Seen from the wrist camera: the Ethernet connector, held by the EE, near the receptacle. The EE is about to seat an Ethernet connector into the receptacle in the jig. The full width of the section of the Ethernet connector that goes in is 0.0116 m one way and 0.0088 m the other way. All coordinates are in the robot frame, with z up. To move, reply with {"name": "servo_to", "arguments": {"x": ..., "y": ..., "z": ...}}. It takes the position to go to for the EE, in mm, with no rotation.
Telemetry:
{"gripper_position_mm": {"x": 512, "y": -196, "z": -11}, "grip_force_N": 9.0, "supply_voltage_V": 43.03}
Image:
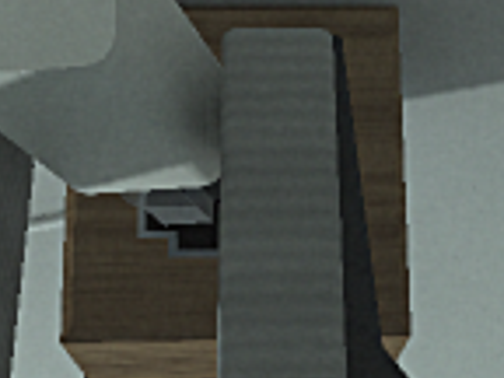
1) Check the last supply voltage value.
43.03 V
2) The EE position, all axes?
{"x": 512, "y": -196, "z": -11}
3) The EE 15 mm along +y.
{"name": "servo_to", "arguments": {"x": 512, "y": -181, "z": -11}}
